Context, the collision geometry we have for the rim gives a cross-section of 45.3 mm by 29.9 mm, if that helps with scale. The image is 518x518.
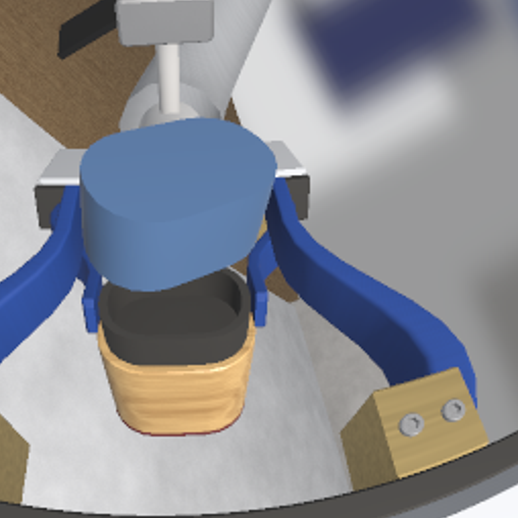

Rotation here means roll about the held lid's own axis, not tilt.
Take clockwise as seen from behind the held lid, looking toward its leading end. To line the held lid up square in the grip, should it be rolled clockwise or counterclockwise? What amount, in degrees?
26° clockwise
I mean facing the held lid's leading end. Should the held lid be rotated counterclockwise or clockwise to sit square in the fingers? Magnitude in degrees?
26° counterclockwise
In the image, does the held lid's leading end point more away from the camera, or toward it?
Away
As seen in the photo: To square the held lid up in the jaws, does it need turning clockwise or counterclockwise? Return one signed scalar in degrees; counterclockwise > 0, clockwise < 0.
-26
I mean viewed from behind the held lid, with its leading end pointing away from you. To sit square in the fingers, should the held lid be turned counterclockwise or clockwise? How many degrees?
26° clockwise
